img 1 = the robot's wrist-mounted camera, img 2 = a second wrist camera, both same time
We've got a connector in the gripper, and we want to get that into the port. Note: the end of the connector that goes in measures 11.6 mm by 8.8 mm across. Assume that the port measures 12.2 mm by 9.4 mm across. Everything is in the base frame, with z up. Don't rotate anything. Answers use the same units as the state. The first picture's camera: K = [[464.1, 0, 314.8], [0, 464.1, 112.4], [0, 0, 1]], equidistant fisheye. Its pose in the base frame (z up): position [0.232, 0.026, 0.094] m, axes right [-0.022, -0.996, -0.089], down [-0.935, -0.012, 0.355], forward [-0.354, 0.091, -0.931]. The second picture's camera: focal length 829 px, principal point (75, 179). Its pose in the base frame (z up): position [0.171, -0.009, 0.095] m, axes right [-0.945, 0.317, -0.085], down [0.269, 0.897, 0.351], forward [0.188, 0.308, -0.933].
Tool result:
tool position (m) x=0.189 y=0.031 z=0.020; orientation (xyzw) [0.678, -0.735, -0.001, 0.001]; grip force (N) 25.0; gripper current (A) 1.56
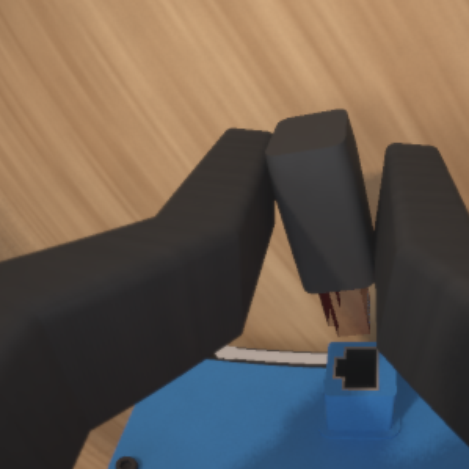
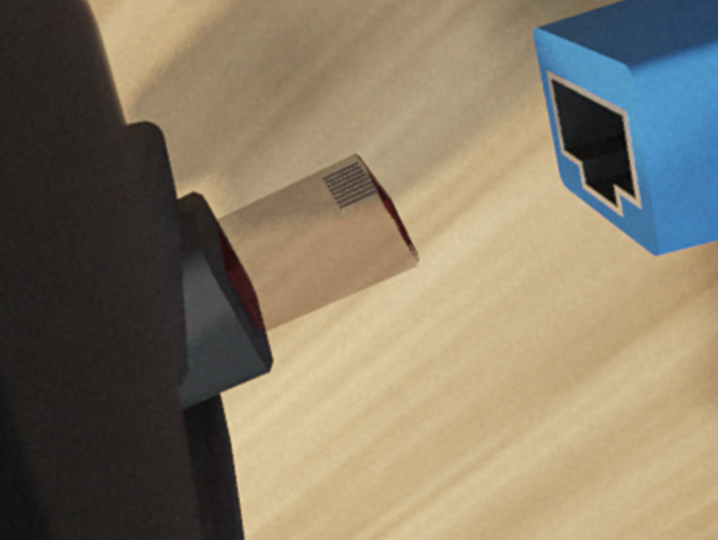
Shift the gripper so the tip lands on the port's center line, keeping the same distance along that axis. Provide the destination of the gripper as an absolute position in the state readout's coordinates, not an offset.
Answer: x=0.189 y=0.029 z=0.021
